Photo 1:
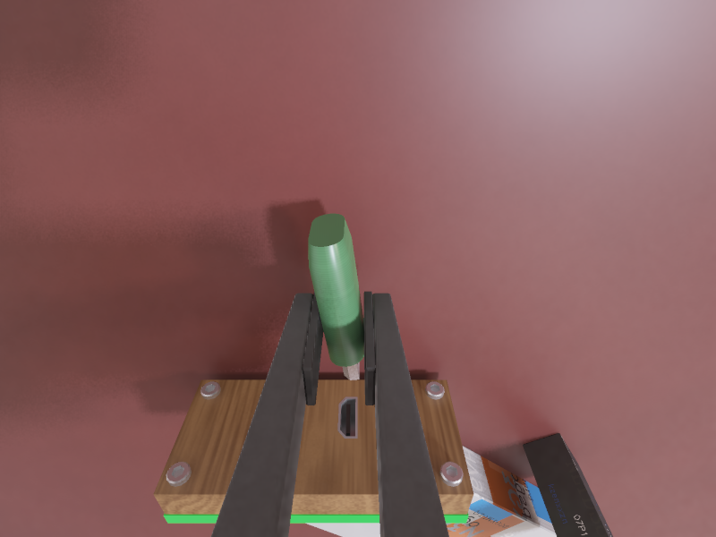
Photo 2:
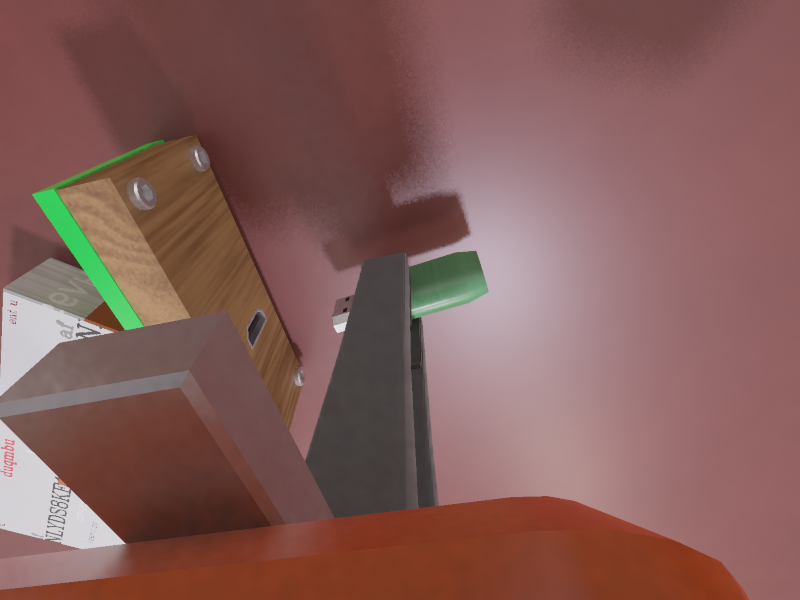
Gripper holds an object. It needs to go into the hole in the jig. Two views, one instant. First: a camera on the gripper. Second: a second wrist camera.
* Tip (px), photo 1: (351, 362)
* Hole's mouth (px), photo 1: (348, 416)
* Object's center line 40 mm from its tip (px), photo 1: (331, 251)
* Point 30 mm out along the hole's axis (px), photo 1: (346, 355)
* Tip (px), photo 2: (336, 314)
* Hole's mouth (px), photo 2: (256, 325)
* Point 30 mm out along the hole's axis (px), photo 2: (347, 309)
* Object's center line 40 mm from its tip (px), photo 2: (461, 277)
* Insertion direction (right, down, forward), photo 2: [-0.98, 0.18, 0.13]
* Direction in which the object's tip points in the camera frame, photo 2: [-0.94, 0.28, 0.18]
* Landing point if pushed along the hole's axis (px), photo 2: (258, 328)
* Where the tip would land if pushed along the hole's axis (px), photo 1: (352, 414)
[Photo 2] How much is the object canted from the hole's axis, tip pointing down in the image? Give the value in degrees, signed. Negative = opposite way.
6
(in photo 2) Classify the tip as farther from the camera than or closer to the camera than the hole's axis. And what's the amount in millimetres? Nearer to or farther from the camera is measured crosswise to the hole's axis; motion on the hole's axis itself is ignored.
Farther, 2 mm
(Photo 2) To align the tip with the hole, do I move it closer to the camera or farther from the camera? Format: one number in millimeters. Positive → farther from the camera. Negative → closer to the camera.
-2
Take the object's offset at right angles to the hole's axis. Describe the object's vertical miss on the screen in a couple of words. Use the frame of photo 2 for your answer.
Too far down
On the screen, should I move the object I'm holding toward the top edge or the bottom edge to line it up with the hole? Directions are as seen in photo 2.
top
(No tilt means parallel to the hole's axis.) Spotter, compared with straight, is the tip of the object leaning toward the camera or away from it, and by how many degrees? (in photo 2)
Away from the camera, 3°
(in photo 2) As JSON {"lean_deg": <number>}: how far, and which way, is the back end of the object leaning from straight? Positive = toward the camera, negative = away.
{"lean_deg": 3}
